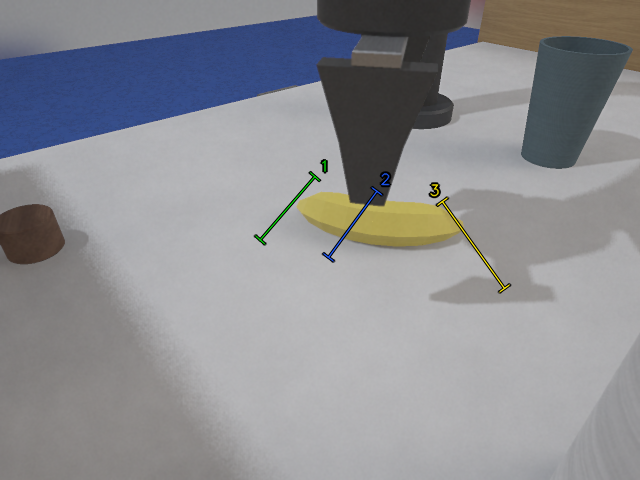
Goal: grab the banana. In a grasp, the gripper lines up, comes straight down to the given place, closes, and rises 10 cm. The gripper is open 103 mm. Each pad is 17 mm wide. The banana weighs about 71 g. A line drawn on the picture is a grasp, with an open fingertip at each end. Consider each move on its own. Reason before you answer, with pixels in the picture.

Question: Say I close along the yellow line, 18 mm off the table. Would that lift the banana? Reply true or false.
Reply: Open fingertips: (442, 201) and (504, 288)
Way in: clear.
The fingers overlap it by 6 mm from their tips.
They only catch its edge, so the first finger pushes it aside.
Answer: false

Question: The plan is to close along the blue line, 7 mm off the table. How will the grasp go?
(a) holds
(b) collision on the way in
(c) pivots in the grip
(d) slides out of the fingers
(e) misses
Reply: Open fingertips: (328, 257) and (376, 191)
Way in: clear.
The fingers overlap it by 22 mm from their tips.
Width at the pads: 34 mm
Once gripped, the pads press on it head-on.
Weight: about 71 g
Center of mass: (375, 219), 18 mm horizontally from the middle of where it's gripped
The pads can hold that.
Answer: a
